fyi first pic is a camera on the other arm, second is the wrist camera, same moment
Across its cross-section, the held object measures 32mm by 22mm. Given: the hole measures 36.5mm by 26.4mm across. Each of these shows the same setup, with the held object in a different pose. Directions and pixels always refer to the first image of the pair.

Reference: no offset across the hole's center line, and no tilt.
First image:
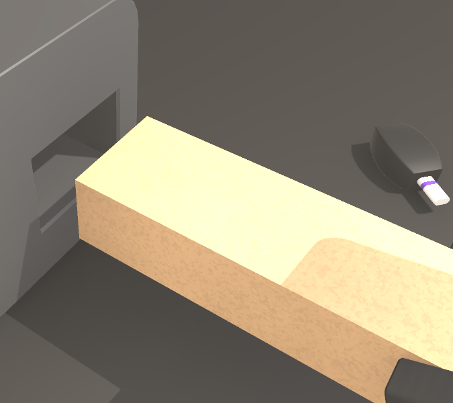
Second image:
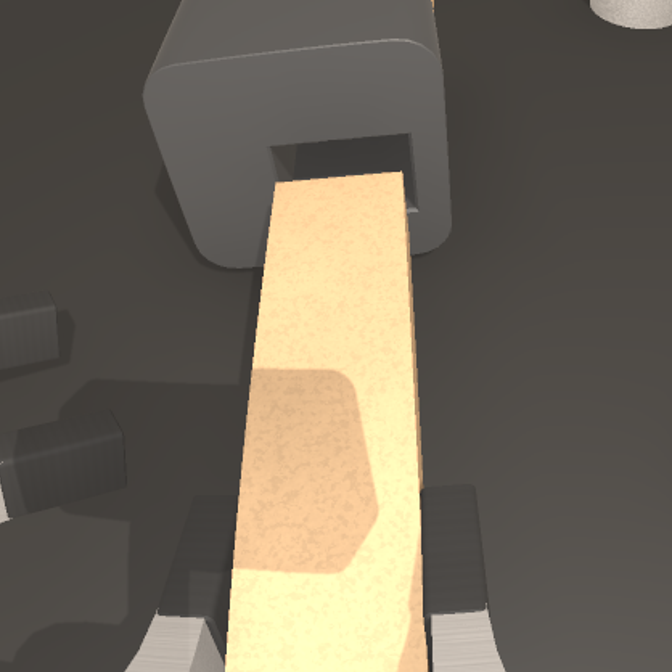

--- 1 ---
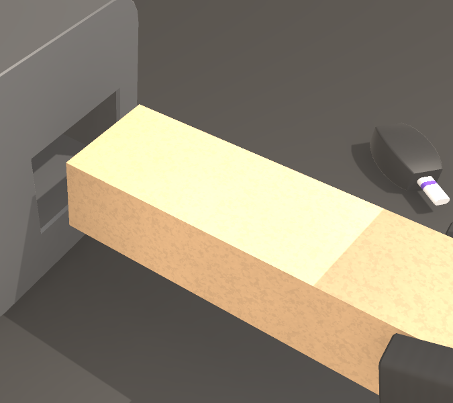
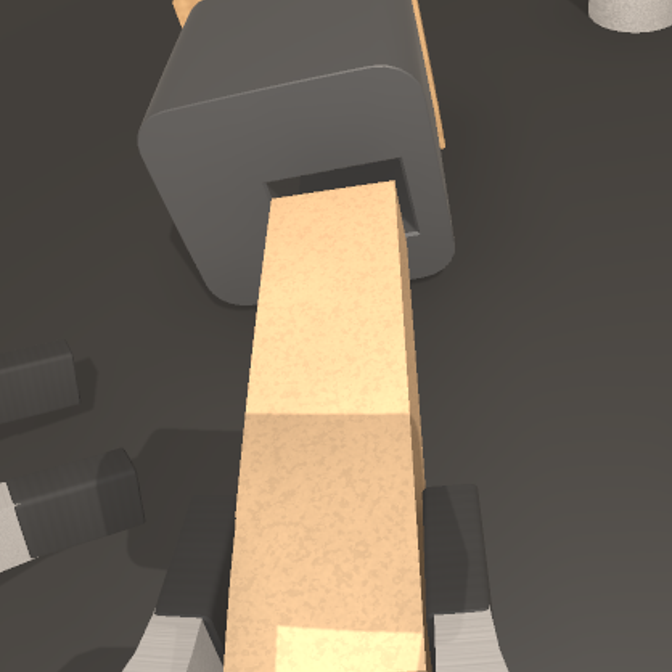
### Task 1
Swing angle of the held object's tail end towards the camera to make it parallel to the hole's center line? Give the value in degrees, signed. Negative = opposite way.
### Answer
0
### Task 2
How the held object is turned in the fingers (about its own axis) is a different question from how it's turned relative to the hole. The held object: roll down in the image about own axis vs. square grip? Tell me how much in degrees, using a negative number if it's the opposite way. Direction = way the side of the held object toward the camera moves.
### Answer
4
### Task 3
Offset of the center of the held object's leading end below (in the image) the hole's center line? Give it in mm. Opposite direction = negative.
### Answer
-2
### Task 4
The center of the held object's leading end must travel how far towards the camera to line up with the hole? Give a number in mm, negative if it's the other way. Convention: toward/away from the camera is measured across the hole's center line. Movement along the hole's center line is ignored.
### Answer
-2

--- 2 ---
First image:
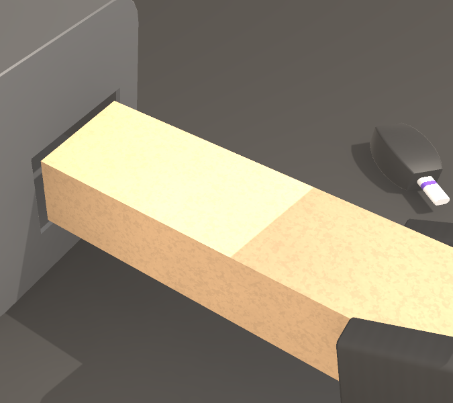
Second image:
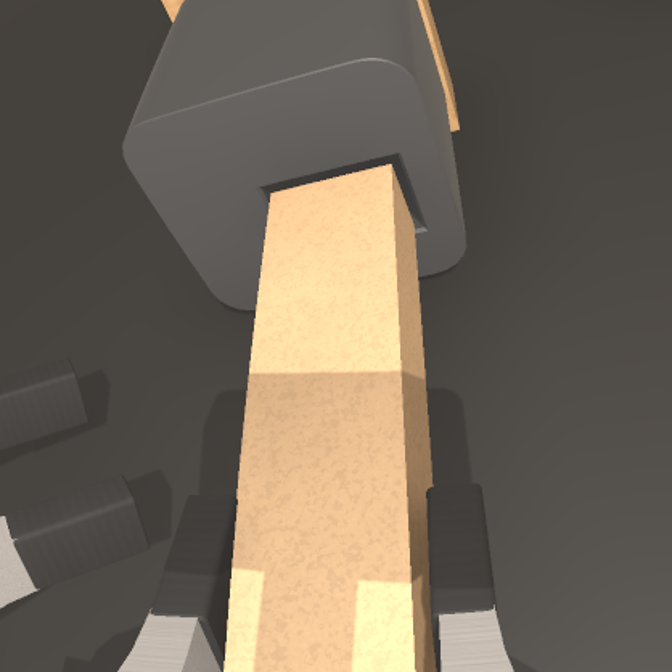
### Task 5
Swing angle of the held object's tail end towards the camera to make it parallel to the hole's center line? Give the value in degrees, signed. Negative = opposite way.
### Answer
0
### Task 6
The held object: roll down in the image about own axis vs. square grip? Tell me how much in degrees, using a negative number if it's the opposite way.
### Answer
11
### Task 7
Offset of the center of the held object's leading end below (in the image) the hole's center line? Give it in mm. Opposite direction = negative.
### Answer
0
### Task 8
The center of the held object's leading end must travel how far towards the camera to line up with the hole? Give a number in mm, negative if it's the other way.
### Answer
0

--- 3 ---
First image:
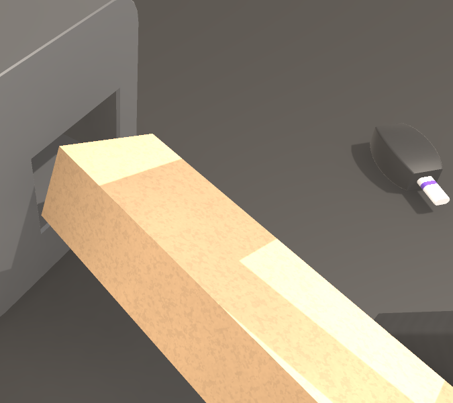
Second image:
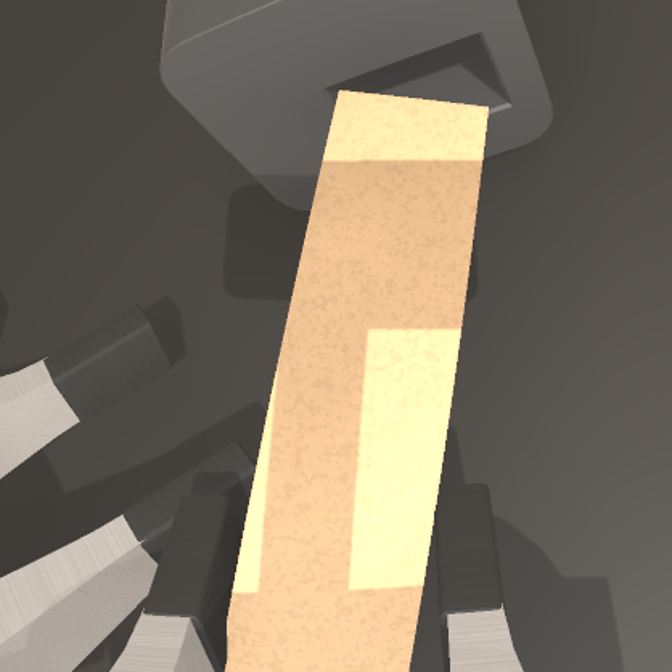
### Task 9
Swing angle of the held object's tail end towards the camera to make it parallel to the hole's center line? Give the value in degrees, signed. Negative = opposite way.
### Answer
-11
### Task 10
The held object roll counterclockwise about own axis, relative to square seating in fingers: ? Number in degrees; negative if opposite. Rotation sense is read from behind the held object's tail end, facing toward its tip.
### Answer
-2
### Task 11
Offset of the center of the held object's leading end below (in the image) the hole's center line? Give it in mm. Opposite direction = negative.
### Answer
1
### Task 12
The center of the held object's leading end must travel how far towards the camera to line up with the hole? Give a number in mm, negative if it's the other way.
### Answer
-3
